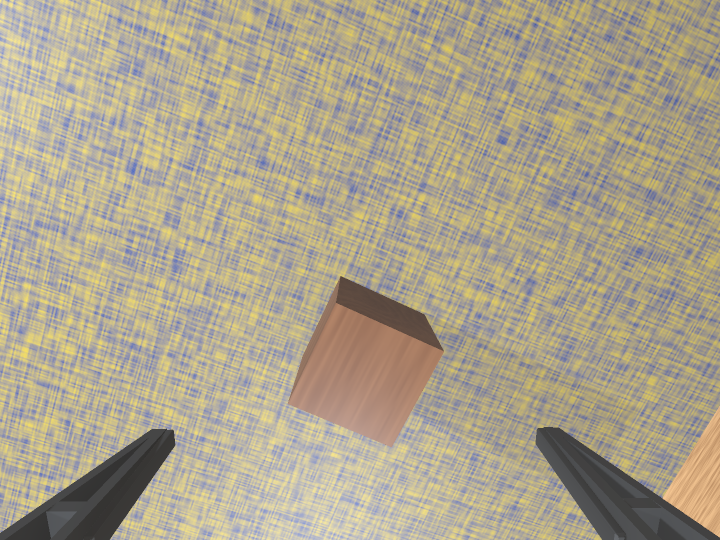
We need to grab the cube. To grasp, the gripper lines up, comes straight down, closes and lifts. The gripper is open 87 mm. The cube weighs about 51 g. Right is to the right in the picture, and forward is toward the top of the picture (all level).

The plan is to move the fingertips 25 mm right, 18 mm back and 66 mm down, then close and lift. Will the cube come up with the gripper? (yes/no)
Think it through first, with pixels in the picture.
Open fingertips: (310, 378) and (521, 377)
Their height above the table: 30 mm
Way in: a finger hits the cube at (306, 399).
Answer: no

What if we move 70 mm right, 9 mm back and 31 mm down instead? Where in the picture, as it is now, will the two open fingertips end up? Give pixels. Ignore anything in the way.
(437, 401) and (704, 400)
